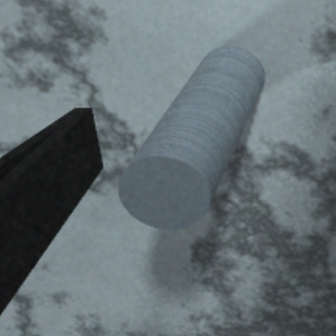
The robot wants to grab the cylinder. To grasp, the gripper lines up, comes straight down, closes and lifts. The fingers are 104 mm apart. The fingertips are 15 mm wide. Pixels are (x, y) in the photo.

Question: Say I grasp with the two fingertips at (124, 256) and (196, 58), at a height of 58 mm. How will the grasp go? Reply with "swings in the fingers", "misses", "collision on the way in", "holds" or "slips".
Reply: holds
